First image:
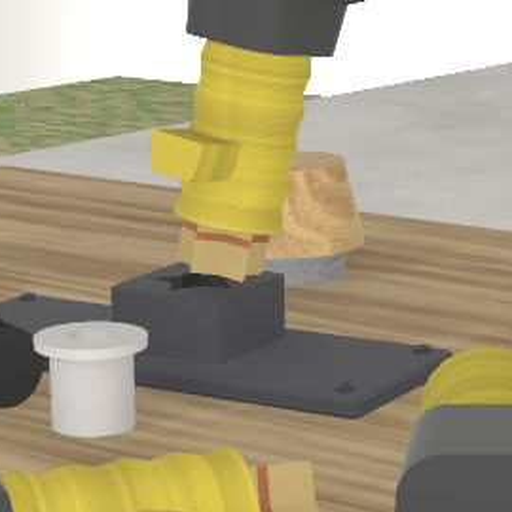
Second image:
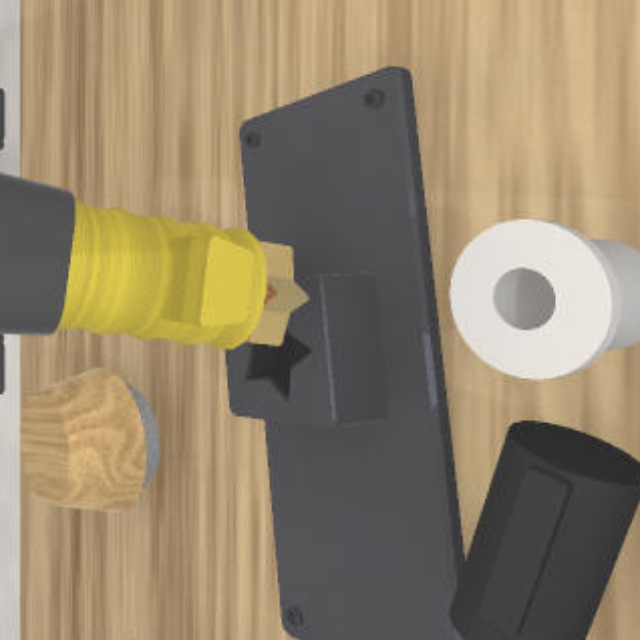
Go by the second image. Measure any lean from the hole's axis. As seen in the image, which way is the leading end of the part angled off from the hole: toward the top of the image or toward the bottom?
bottom

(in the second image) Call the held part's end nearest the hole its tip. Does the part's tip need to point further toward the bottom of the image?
No

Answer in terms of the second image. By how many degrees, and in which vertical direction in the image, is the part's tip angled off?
10° down

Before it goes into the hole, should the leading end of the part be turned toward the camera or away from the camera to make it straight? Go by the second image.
away

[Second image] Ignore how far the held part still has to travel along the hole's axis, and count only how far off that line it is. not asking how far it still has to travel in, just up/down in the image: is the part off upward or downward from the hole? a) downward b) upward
b

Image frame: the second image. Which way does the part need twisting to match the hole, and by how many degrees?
Counterclockwise, 7°

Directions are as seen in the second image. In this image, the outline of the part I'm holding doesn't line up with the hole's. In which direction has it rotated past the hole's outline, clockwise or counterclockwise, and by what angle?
Clockwise, 7°.

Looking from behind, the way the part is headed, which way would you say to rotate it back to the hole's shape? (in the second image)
Counterclockwise.

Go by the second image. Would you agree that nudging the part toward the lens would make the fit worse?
Yes

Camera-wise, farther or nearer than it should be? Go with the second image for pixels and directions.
Nearer

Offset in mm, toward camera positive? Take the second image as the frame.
8.6 mm
